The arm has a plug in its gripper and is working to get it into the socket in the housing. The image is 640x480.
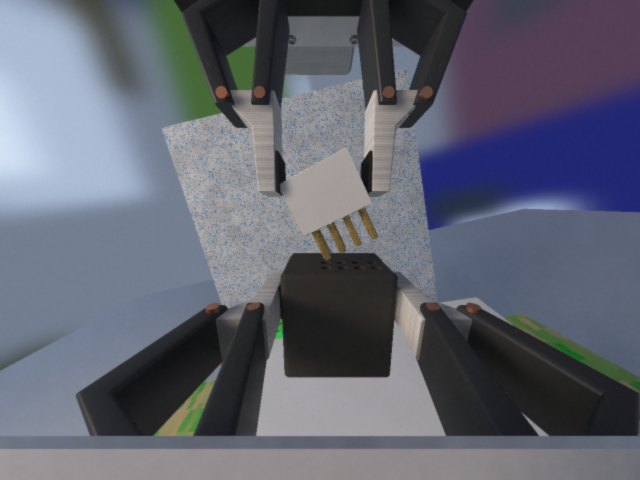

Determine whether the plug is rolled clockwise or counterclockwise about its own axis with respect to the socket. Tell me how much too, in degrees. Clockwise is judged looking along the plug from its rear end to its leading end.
5 degrees clockwise
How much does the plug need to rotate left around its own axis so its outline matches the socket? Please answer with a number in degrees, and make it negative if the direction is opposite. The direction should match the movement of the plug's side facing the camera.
-5
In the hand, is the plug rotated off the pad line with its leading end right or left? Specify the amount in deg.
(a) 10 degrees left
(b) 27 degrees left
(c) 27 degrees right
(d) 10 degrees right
c
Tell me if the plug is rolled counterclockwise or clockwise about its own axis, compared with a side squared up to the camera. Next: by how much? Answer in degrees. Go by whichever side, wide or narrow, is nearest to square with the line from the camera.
3 degrees clockwise
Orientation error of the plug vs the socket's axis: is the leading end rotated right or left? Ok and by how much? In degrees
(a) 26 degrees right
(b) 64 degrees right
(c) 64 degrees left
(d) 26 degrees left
a
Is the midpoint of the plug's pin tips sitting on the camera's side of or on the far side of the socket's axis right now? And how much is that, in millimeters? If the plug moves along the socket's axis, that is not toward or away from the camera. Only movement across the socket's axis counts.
0 mm
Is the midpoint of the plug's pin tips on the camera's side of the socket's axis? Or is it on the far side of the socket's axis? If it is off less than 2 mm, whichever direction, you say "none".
none
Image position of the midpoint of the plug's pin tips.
[350, 246]
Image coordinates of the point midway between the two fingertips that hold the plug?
[323, 194]
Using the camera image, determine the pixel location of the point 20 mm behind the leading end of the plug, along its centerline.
[332, 209]
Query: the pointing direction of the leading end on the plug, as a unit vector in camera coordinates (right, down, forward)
[0.45, 0.88, 0.15]
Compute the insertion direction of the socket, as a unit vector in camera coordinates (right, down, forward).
[0.00, 0.98, 0.20]
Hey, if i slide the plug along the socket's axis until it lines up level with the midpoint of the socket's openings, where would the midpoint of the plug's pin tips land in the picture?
[350, 265]
